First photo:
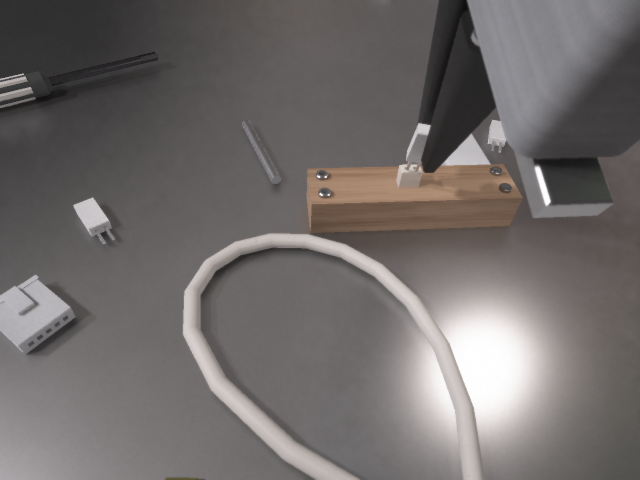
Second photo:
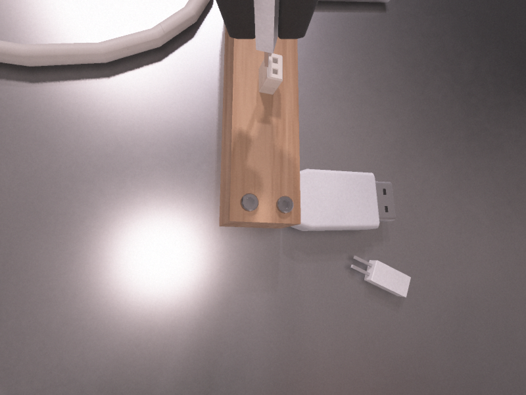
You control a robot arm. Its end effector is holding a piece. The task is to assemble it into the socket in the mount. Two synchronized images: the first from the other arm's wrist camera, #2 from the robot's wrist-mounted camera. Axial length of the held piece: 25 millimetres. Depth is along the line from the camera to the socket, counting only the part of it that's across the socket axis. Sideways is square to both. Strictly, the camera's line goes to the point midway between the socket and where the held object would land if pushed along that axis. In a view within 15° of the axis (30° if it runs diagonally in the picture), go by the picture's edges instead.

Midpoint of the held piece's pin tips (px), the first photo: [411, 169]
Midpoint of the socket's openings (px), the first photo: [411, 167]
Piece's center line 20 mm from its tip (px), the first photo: [425, 139]
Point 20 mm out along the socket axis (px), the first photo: [421, 123]
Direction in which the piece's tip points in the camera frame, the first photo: [-0.07, 0.40, 0.91]
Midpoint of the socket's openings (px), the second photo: [275, 65]
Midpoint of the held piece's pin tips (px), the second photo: [268, 59]
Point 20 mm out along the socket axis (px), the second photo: [307, 12]
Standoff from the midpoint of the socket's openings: 1.0 mm
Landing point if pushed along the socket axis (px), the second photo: [267, 62]
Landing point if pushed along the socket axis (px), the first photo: [411, 172]

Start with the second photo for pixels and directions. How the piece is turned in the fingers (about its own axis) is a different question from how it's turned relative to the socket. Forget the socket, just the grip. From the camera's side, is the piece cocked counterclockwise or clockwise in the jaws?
clockwise

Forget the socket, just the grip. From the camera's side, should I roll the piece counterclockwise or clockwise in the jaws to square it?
counterclockwise

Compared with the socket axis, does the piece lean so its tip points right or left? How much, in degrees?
Right, 18 deg

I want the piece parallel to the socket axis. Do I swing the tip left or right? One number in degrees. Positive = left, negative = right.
18

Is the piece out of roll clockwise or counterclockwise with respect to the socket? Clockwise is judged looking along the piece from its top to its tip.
Clockwise

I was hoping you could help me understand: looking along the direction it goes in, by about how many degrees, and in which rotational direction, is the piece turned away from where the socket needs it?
14° clockwise

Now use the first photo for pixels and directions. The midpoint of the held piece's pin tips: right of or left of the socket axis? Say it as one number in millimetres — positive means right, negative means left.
0.4

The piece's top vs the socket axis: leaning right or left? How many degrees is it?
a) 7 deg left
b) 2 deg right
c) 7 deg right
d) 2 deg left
c

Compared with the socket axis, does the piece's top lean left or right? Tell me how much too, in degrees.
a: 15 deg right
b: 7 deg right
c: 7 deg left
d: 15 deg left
b
